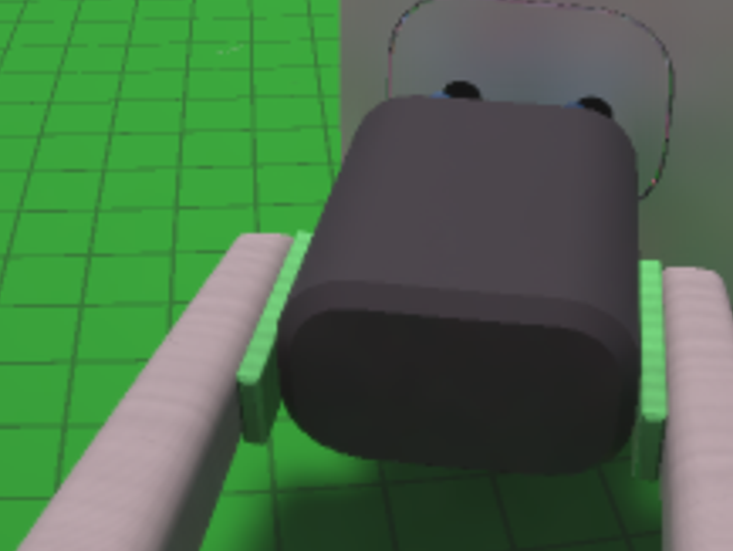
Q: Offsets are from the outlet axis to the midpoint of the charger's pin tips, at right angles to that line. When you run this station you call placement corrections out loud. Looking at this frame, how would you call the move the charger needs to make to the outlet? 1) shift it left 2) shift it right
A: 2
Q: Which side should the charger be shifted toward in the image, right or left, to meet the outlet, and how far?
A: Right, 2.5 mm
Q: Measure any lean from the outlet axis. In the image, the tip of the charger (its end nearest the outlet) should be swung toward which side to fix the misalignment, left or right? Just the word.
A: right
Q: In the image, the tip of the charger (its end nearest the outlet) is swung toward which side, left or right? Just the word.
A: left
